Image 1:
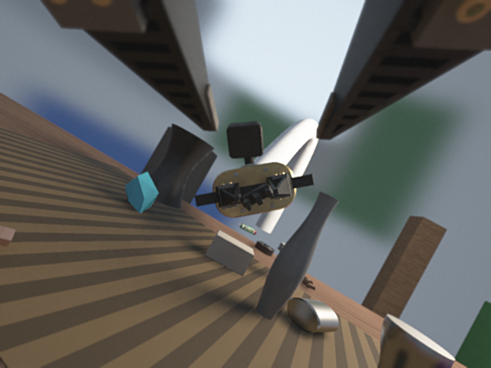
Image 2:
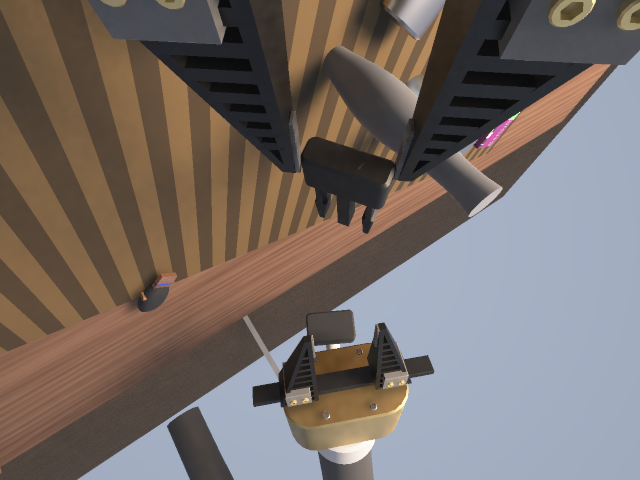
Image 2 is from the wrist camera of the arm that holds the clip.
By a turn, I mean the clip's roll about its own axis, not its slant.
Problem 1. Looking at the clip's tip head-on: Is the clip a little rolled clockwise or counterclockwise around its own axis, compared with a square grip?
counterclockwise
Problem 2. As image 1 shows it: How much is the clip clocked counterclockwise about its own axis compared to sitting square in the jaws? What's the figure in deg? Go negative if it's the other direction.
+17
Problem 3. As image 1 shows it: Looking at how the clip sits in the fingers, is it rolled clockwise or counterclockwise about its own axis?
counterclockwise
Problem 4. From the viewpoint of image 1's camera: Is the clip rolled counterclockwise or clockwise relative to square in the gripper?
counterclockwise
